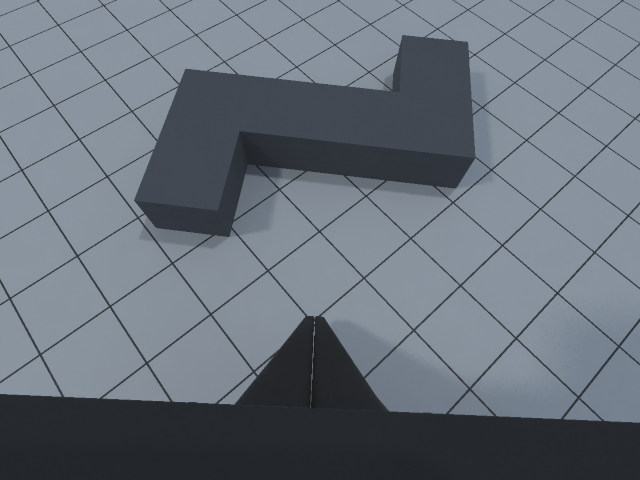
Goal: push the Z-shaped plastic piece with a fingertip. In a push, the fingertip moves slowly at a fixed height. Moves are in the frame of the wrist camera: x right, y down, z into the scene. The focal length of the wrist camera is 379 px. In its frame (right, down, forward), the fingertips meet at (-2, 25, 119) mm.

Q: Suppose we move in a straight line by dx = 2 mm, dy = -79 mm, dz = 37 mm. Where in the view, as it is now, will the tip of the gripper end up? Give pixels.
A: (320, 109)

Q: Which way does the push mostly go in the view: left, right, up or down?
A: up

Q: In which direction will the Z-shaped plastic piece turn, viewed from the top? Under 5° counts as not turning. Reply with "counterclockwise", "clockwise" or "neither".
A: neither
